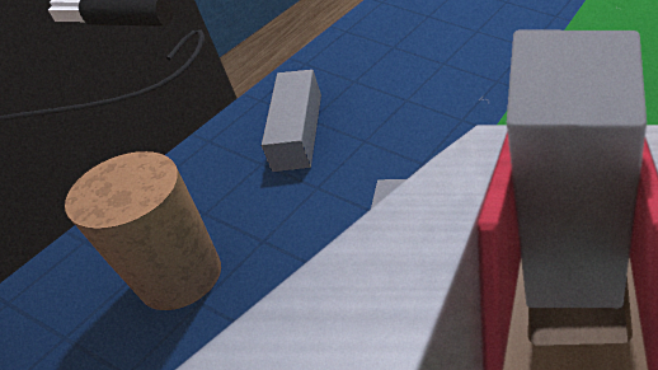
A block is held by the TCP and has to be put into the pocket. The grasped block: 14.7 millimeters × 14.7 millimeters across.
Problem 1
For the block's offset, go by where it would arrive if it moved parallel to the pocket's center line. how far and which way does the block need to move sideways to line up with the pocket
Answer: 1 mm right

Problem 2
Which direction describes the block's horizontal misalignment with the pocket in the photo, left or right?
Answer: Left

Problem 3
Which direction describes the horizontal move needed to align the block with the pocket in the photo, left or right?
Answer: Right

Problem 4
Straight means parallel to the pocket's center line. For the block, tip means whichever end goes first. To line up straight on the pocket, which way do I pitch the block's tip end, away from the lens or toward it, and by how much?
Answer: Toward the lens, 7.4°

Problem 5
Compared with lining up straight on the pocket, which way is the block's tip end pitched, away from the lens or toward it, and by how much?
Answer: Away from the lens, 7.4°

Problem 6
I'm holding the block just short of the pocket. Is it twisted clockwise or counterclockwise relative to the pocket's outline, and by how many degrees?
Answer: Clockwise, 1.6 degrees.

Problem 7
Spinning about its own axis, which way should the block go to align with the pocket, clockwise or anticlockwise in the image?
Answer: It should go anticlockwise.

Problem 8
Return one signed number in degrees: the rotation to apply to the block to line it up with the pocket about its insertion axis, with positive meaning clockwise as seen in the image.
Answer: -1.6
